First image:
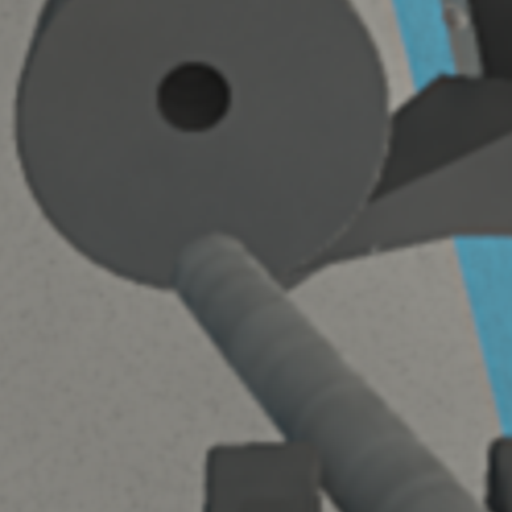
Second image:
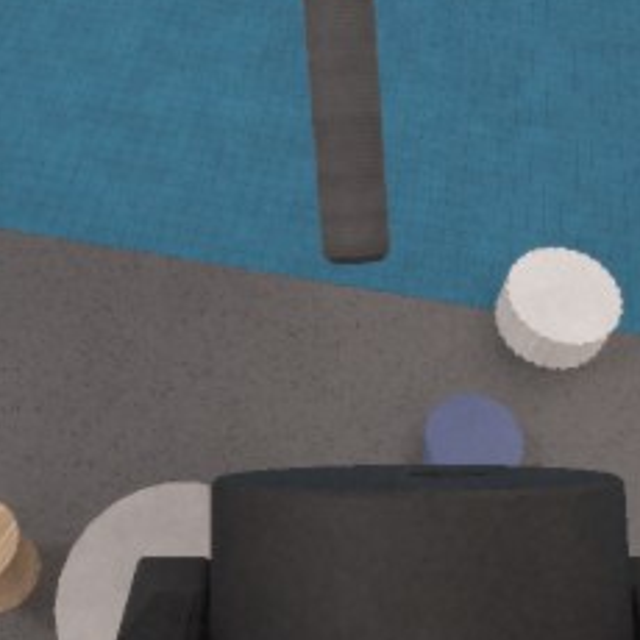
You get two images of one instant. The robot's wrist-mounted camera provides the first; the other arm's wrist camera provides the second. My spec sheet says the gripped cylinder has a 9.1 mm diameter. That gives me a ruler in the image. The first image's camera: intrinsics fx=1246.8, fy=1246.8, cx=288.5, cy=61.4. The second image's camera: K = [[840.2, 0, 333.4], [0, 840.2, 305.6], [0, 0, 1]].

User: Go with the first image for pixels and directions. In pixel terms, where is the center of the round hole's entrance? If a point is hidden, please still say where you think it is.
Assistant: (193, 97)
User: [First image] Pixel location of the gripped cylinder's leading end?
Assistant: (207, 268)
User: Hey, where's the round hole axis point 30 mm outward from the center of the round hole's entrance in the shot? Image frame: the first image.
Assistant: (204, 185)
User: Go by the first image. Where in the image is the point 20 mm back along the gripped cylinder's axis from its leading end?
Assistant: (275, 350)
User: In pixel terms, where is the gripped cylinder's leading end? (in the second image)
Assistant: (356, 261)
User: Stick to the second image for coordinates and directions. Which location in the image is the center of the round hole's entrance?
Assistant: (445, 474)
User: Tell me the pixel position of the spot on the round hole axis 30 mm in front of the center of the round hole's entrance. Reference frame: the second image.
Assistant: (439, 240)
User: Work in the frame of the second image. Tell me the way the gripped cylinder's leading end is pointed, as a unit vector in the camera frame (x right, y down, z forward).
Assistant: [0.07, 0.99, 0.15]
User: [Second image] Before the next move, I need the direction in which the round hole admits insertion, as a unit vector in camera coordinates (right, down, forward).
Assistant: [0.01, 0.99, -0.13]
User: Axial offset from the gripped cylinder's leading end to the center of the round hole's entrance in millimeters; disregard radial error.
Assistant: 28 mm
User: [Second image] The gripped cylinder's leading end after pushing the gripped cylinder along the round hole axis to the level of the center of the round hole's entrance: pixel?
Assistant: (360, 473)
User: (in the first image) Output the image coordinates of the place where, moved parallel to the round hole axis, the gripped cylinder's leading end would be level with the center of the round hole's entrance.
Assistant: (197, 175)
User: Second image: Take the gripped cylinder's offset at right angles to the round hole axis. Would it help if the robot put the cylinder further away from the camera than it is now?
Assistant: No
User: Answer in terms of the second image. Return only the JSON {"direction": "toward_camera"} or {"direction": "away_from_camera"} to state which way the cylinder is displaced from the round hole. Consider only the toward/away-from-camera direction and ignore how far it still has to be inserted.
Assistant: {"direction": "away_from_camera"}
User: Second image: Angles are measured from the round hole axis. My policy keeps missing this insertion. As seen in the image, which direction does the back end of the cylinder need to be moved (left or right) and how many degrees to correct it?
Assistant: Right, 2 degrees
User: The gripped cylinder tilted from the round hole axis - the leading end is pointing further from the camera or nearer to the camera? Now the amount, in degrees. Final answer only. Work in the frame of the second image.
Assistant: 17 degrees further
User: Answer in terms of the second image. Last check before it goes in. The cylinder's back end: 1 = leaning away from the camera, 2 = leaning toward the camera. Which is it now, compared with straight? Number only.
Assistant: 2
